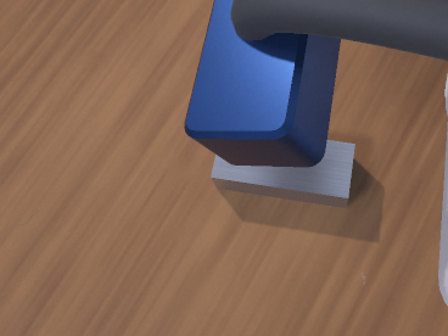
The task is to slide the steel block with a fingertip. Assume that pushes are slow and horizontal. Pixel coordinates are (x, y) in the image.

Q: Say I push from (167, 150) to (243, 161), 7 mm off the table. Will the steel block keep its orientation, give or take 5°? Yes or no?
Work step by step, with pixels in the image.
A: In the image, it goes mostly right.
The center of mass is at (284, 166).
The push's line passes through the center of mass.
Pushing right, through the center of mass, slides it with almost no turn.
Answer: Yes
